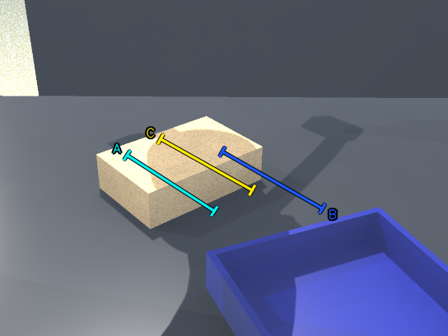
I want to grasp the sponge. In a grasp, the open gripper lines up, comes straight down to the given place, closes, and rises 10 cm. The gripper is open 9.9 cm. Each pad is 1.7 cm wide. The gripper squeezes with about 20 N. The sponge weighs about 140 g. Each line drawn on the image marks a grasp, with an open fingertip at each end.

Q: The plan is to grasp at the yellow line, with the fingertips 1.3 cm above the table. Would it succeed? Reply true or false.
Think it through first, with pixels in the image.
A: Open fingertips: (160, 138) and (252, 190)
Way in: clear.
The fingers overlap it by 1.5 cm from their tips.
Width at the pads: 6.4 cm
Once gripped, the pads press on it head-on.
Weight: about 140 g
Center of mass: (181, 167), 1.7 cm horizontally from the middle of where it's gripped
The pads can hold that.
Answer: true
